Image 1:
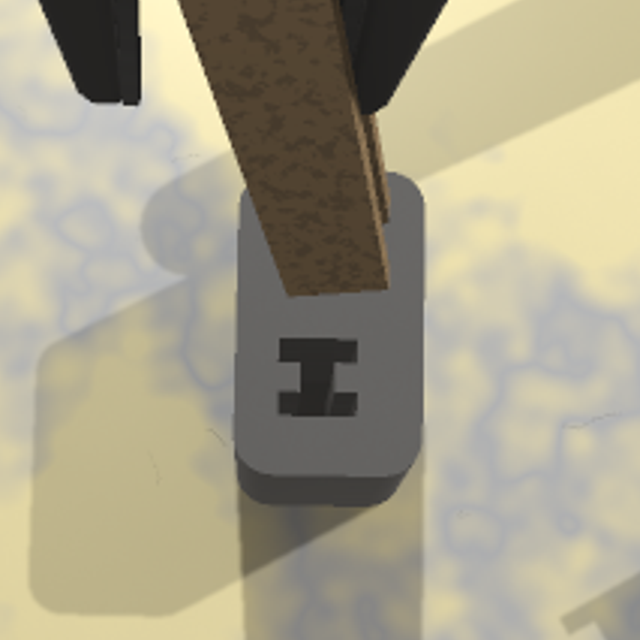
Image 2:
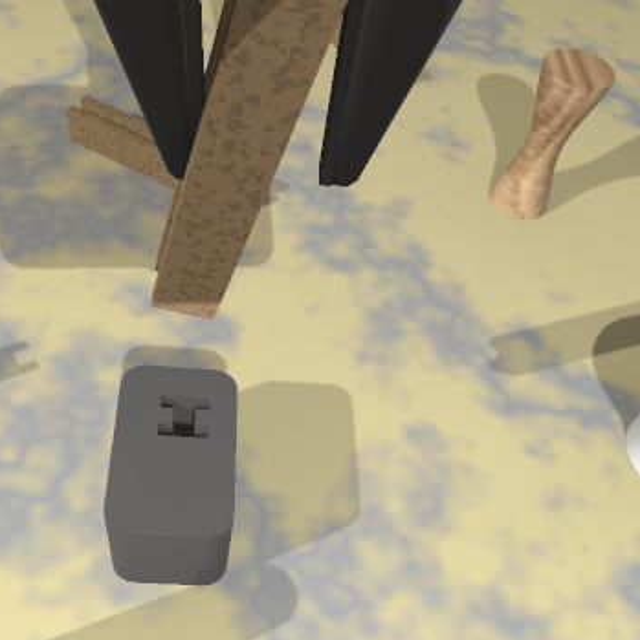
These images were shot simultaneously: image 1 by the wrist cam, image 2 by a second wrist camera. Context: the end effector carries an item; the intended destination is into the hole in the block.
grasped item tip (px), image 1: (339, 248)
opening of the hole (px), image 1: (317, 377)
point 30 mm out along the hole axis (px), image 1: (329, 313)
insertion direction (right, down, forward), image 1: [0.02, 0.08, 1.00]
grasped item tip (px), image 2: (184, 288)
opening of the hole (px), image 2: (184, 416)
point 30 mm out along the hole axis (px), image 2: (185, 331)
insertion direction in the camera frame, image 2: [-0.10, 0.51, 0.86]
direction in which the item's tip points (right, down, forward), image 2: [-0.30, 0.37, 0.88]
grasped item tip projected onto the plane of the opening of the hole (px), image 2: (182, 425)
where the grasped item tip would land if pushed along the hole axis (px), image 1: (319, 359)
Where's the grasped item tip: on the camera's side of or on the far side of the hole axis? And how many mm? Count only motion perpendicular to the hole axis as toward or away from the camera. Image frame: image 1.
far side, 3 mm
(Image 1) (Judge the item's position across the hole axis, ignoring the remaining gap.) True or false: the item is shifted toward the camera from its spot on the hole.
False
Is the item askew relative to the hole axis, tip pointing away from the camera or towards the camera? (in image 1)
towards
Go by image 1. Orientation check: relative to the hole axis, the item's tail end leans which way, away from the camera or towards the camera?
away
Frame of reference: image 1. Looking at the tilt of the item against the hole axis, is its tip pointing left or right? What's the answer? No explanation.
right
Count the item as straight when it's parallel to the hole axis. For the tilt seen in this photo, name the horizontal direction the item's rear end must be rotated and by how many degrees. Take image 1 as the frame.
Right, 13°
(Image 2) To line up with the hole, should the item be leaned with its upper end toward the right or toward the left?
Its upper end should be leaned toward the left.
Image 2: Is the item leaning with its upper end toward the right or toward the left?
Its upper end is leaning toward the right.
